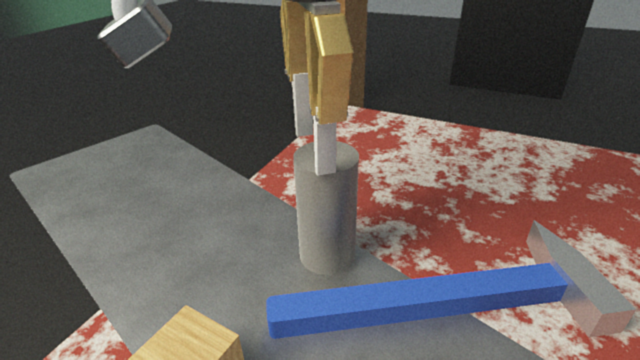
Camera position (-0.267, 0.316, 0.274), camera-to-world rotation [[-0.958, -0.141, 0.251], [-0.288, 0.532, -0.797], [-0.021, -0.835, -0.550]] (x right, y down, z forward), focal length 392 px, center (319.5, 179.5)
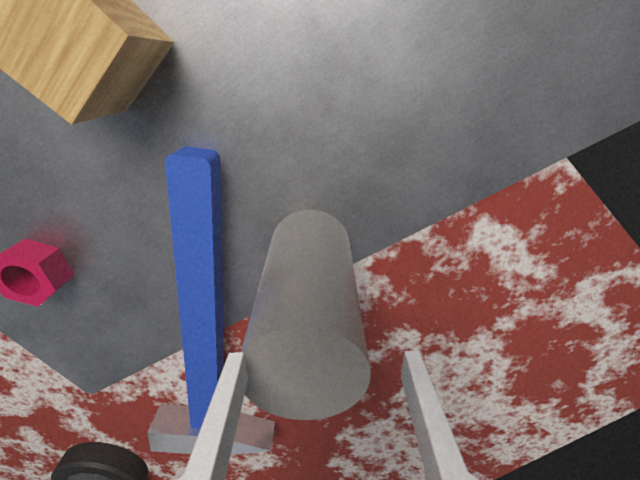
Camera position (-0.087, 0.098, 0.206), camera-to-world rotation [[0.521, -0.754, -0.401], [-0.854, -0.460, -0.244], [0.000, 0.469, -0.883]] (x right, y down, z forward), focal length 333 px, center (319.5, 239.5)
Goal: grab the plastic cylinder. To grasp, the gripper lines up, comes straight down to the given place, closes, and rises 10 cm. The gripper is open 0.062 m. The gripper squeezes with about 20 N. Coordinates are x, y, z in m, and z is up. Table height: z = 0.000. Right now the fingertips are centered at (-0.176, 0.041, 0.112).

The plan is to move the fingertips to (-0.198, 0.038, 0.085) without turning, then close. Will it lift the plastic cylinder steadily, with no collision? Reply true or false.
true

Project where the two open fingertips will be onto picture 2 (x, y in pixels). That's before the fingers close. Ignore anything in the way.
(245, 350) and (369, 349)

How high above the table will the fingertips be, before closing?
0.085 m

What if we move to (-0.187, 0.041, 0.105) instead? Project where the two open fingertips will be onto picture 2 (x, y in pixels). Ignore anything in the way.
(238, 367) and (383, 365)

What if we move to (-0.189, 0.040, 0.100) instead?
(241, 362) and (380, 360)

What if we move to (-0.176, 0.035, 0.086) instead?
(269, 325) and (400, 324)

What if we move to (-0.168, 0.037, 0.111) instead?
(265, 354) and (422, 352)
